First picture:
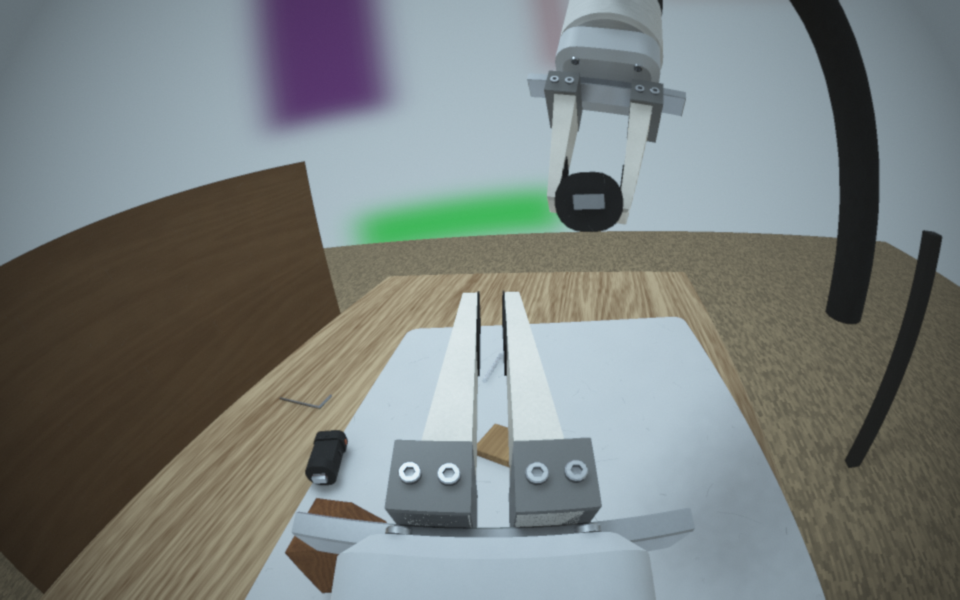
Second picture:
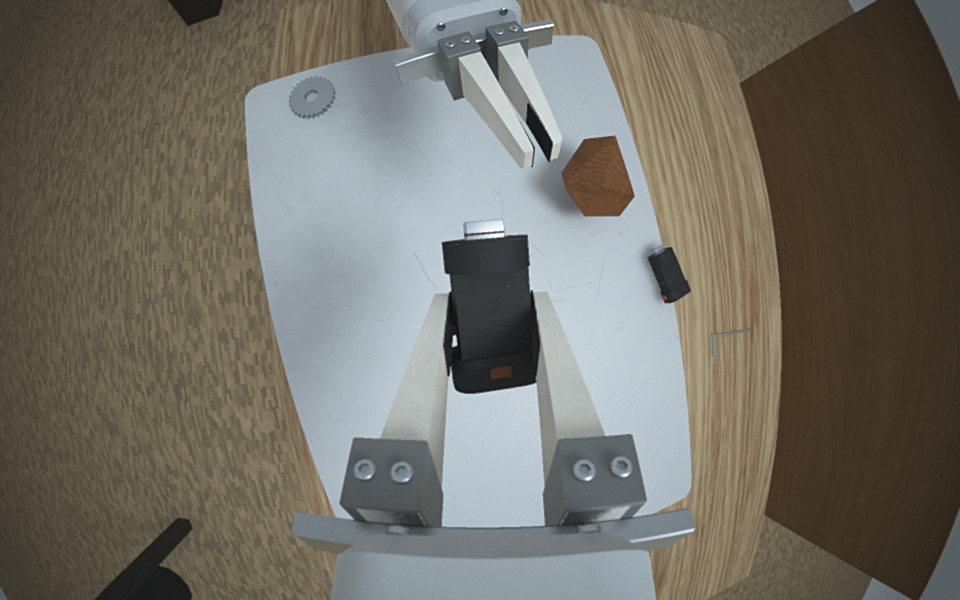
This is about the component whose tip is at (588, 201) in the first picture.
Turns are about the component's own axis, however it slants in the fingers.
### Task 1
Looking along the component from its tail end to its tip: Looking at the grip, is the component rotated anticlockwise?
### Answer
no
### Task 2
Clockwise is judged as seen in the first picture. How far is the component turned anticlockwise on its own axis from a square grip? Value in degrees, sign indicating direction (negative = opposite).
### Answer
11
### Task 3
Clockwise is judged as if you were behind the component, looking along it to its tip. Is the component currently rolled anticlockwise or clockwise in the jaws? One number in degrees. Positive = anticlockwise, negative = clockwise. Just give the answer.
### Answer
-11
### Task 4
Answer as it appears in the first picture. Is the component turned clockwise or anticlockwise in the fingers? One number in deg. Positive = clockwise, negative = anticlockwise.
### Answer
-11
